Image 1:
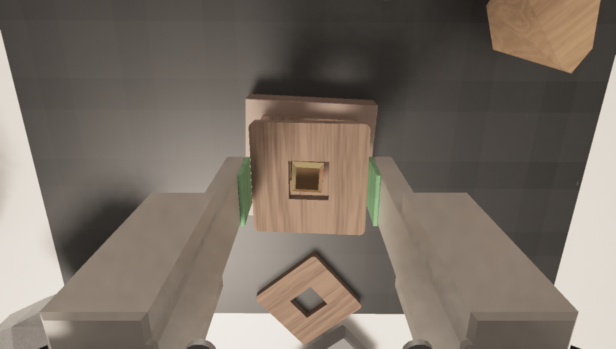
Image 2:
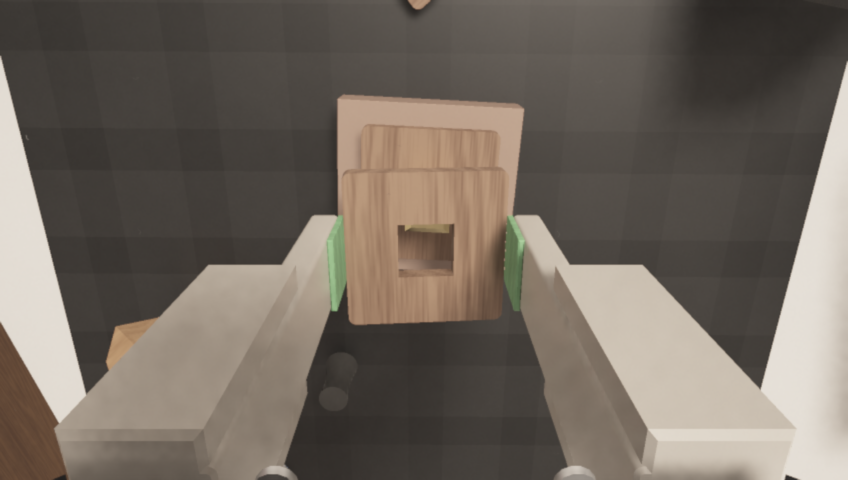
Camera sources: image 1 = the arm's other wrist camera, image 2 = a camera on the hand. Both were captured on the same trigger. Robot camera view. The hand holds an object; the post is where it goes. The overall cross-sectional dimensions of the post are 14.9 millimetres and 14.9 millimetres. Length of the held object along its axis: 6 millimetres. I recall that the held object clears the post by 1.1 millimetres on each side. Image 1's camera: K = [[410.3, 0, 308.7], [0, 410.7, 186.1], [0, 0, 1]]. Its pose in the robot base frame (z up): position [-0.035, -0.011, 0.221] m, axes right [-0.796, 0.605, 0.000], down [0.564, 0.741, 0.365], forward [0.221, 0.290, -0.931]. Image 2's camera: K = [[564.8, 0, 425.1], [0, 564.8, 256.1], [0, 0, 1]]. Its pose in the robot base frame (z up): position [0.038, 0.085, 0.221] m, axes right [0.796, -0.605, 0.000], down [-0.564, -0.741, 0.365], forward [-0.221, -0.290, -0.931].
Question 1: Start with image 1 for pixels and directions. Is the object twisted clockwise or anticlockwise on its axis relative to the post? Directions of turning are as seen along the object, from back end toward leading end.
anticlockwise

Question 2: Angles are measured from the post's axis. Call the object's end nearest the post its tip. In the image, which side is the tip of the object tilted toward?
Right

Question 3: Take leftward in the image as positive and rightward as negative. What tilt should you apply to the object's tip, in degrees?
5°

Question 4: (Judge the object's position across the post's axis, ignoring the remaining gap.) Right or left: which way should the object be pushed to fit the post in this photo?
It should be pushed to the left.

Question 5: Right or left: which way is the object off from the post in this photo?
It's off to the right.

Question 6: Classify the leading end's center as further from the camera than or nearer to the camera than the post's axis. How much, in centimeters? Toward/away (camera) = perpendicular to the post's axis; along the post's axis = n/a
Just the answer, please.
0.6 cm nearer
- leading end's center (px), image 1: (309, 176)
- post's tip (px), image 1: (307, 178)
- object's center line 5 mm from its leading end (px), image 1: (308, 180)
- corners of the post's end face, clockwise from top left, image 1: (296, 167), (319, 168), (318, 190), (295, 189)
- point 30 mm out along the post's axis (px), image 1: (307, 204)
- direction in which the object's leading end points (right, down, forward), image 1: [0.08, -0.35, 0.93]
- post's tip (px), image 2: (428, 212)
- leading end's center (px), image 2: (424, 244)
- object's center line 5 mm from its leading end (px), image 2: (425, 250)
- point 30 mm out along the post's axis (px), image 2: (428, 243)
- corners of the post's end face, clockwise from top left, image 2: (412, 195), (445, 197), (443, 229), (410, 227)
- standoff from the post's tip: 1.4 cm
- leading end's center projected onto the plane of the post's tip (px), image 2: (424, 230)
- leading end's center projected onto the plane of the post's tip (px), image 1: (309, 166)

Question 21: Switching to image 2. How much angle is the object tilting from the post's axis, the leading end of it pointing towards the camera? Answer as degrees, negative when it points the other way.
1

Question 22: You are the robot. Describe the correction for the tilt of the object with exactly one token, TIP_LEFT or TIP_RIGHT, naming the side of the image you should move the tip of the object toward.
TIP_RIGHT

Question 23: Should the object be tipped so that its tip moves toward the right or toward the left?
Its tip should move toward the right.
